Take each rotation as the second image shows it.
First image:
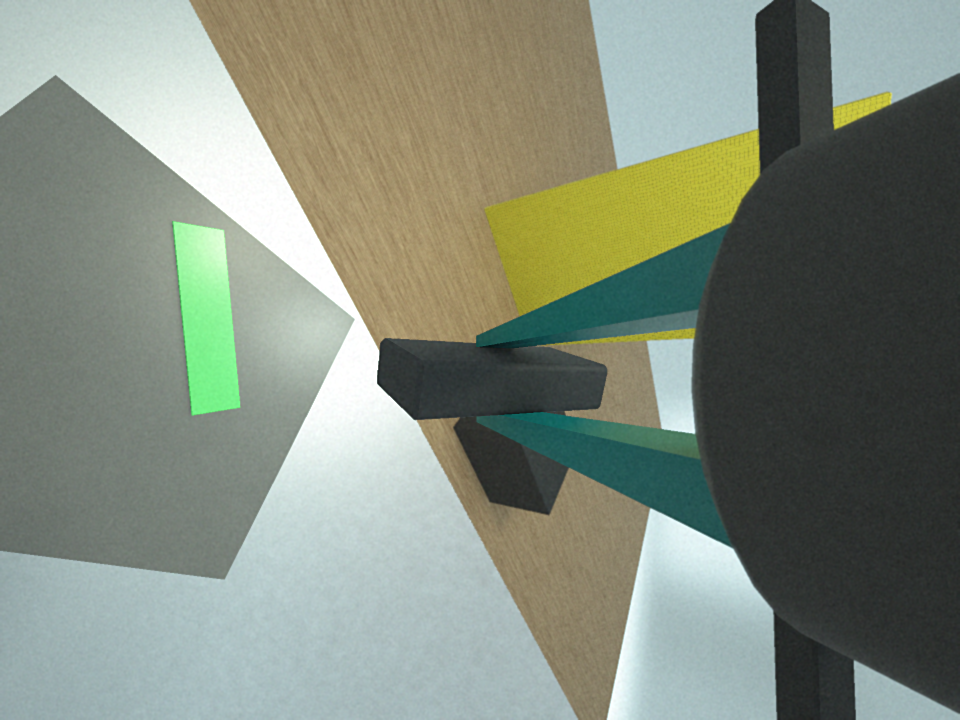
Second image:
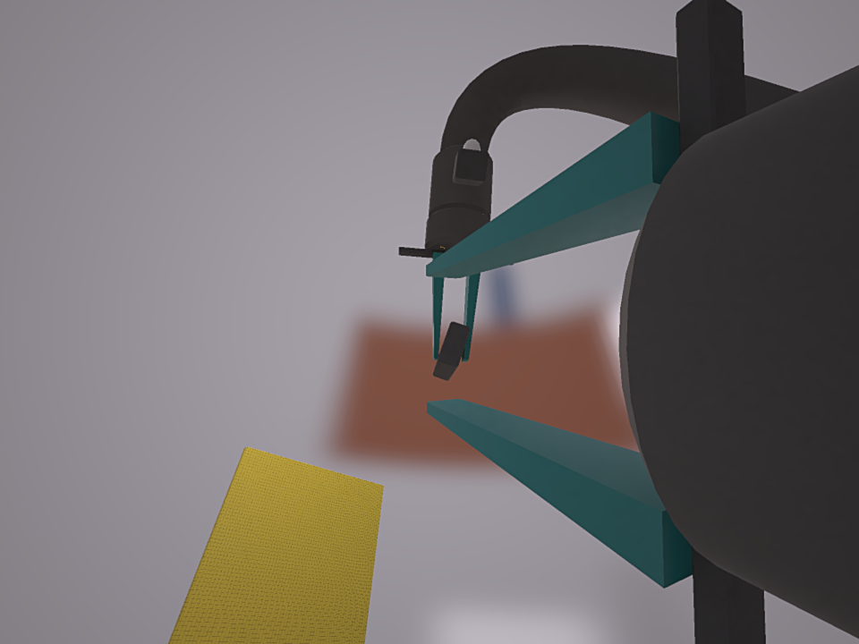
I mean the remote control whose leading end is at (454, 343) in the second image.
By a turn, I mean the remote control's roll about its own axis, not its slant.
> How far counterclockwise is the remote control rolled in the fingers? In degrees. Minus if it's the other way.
-15.6
